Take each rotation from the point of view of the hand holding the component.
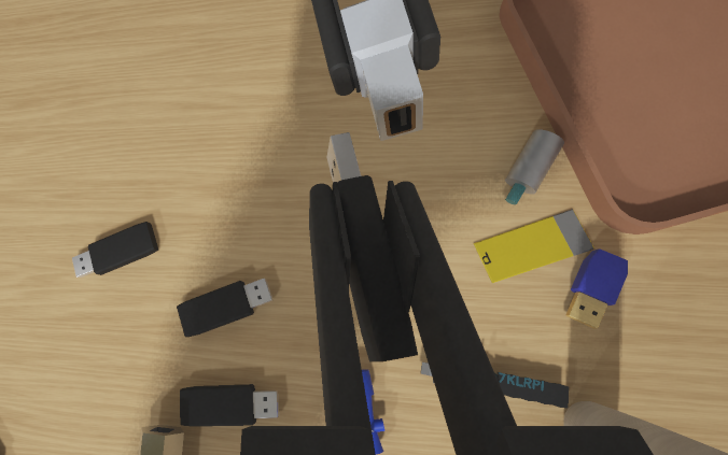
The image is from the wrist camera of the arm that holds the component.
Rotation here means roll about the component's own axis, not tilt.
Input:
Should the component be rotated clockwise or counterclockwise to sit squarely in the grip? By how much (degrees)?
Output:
0 degrees
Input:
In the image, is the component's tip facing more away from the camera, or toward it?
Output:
away
